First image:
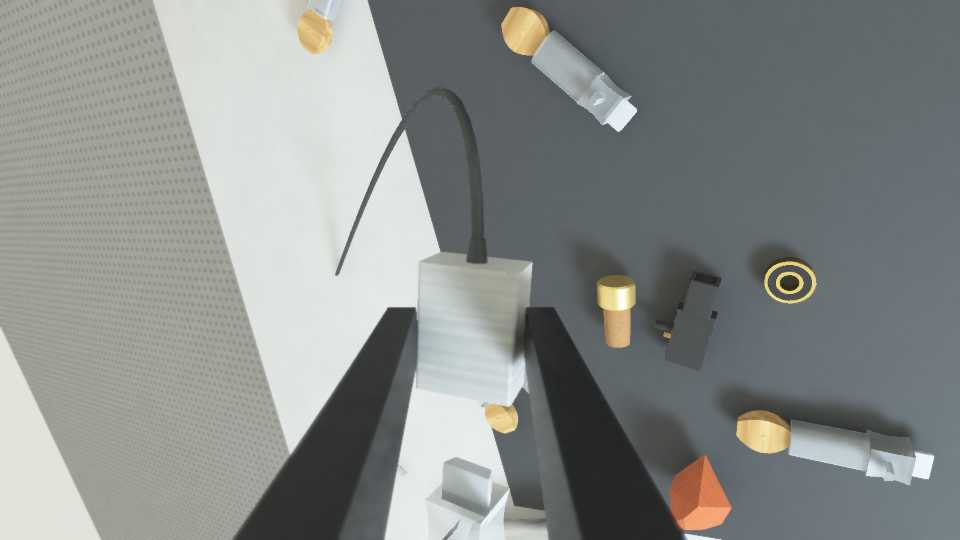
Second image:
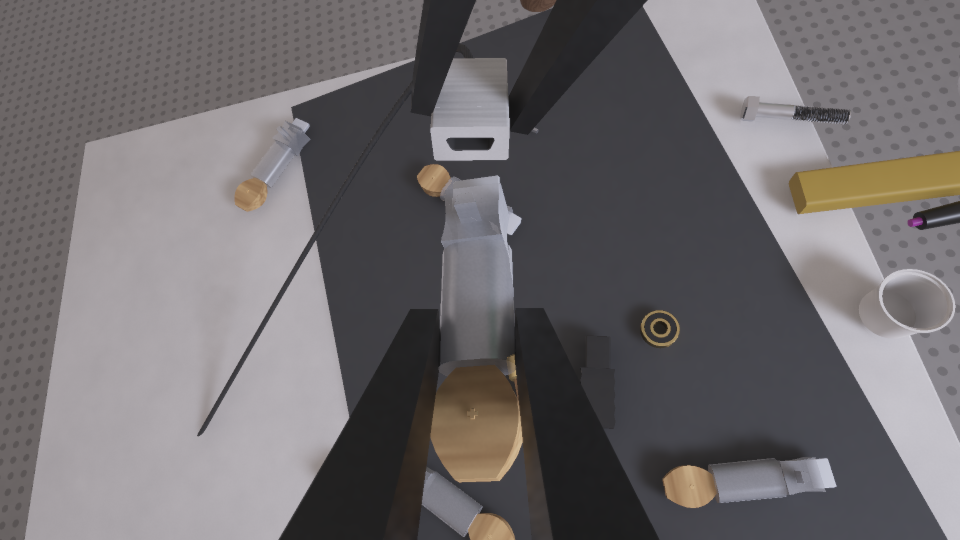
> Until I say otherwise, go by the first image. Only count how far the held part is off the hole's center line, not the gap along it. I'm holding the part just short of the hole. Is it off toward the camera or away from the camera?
It's off toward the camera.
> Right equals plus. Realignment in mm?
-0.8 mm
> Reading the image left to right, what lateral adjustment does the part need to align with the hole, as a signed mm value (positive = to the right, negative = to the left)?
-0.8 mm
